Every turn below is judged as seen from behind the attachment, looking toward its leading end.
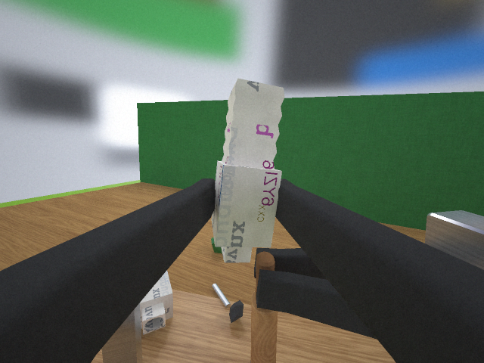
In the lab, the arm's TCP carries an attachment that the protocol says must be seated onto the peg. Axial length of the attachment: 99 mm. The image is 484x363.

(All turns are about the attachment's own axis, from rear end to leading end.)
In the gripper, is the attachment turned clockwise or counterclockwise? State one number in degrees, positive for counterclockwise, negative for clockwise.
+12
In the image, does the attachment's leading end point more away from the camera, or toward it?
away
